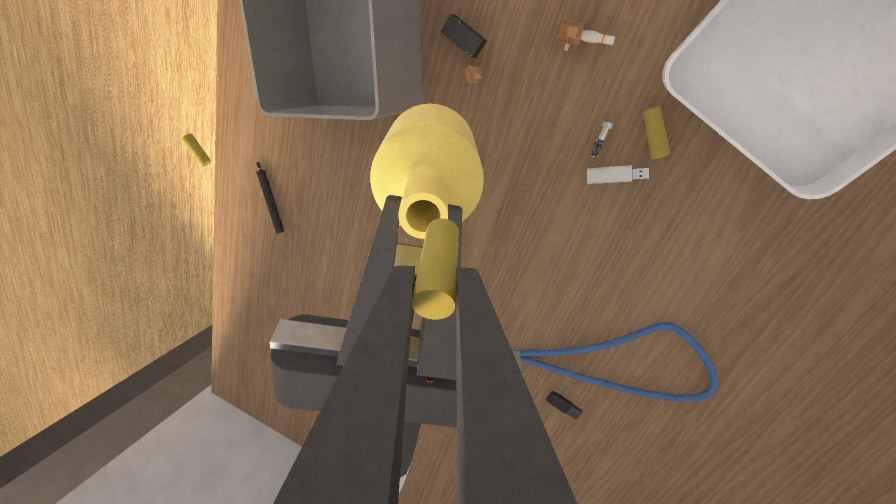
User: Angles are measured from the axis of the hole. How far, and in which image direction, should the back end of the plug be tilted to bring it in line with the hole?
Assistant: 4° to the right
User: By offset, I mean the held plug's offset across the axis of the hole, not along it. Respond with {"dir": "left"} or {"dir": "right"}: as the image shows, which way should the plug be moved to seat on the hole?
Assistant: {"dir": "left"}
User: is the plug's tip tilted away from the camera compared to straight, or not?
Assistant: no
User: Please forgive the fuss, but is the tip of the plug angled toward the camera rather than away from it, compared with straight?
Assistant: Yes
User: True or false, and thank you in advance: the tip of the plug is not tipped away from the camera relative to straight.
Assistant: True
